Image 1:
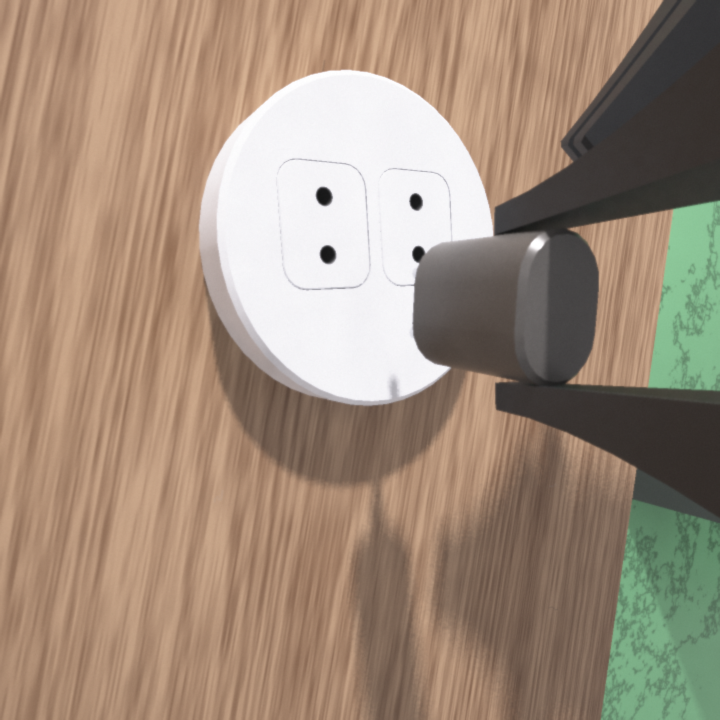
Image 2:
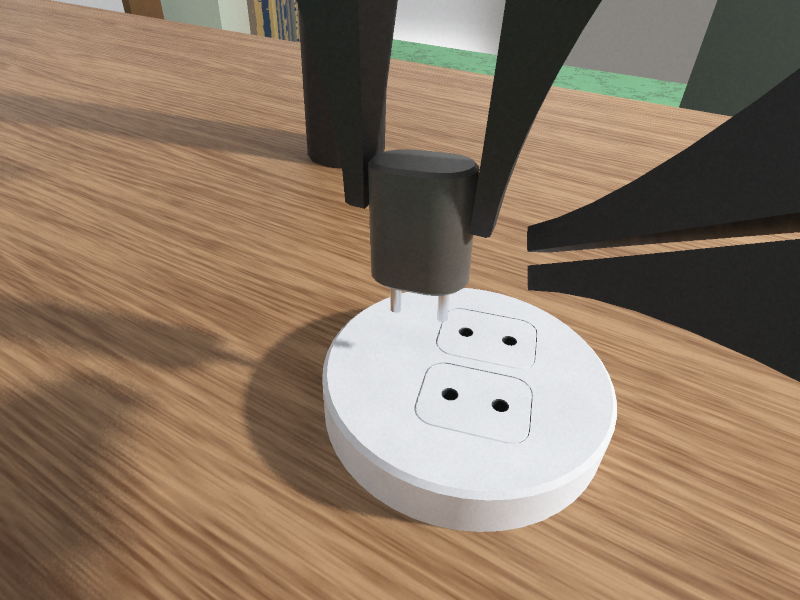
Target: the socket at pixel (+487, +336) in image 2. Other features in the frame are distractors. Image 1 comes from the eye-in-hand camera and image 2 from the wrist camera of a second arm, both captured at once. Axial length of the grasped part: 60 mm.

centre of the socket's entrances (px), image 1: [326, 225]
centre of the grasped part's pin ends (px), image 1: [415, 303]
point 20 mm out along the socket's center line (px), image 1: [358, 215]
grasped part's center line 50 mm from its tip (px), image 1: [530, 307]
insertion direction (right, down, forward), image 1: [-0.54, -0.05, 0.84]
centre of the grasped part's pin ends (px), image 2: [418, 315]
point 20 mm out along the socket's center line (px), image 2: [494, 299]
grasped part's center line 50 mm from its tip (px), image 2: [422, 190]
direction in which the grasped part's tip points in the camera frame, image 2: [-0.01, 0.85, 0.53]
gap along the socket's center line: 20 mm
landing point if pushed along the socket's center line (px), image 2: [415, 353]
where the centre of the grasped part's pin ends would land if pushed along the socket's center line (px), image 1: [380, 305]

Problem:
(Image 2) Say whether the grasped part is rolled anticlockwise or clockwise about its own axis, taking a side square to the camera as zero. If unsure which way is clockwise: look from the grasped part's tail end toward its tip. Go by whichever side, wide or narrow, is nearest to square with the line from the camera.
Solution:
clockwise

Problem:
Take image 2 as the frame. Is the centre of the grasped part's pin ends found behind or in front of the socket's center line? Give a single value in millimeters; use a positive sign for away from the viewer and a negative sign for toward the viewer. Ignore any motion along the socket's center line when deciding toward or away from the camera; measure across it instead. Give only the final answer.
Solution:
-18

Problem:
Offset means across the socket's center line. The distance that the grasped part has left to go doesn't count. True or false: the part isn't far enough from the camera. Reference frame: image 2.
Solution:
True

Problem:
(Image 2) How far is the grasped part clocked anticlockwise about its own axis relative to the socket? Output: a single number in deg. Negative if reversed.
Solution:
-5

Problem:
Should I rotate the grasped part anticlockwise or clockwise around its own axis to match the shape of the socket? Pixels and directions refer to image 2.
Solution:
anticlockwise

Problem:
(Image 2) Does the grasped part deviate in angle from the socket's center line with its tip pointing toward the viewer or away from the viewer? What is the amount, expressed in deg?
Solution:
toward, 4 degrees

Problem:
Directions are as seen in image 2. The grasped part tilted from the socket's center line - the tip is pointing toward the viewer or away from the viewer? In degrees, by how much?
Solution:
toward, 4 degrees

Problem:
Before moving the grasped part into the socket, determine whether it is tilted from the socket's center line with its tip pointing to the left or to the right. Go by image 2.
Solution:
right

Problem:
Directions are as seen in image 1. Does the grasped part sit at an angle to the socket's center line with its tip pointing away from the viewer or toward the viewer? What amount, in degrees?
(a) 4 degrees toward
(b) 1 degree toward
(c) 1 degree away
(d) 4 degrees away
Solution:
d

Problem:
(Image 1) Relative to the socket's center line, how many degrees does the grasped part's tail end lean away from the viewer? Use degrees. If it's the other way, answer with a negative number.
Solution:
-4
